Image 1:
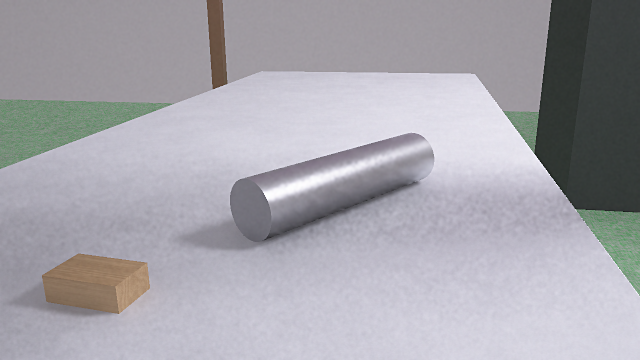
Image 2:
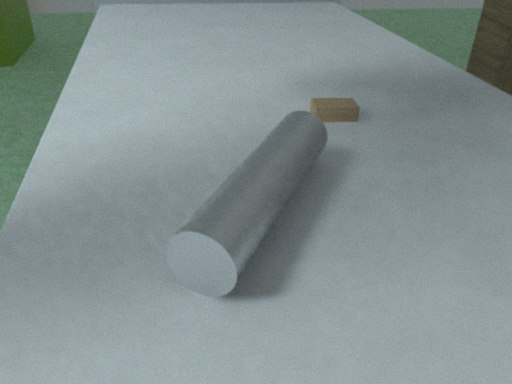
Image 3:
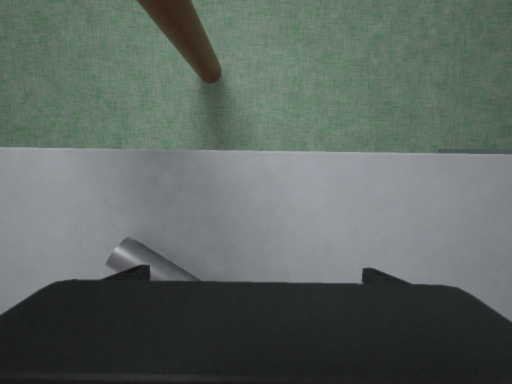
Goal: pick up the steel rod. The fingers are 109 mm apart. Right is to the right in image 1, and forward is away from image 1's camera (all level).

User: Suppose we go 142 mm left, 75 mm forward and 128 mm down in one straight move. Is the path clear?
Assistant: Yes.
